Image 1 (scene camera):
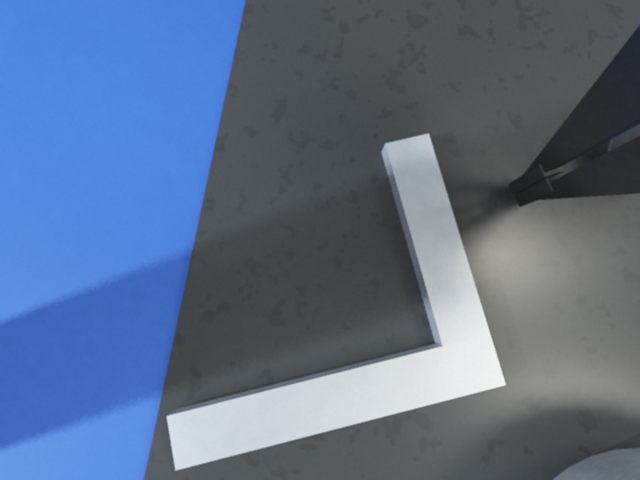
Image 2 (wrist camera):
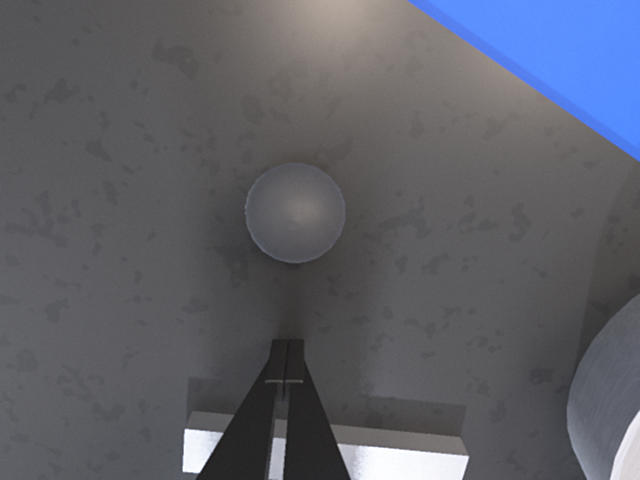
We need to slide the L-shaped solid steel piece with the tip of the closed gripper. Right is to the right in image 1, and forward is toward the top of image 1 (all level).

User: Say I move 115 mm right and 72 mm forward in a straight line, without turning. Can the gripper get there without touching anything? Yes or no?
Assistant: No
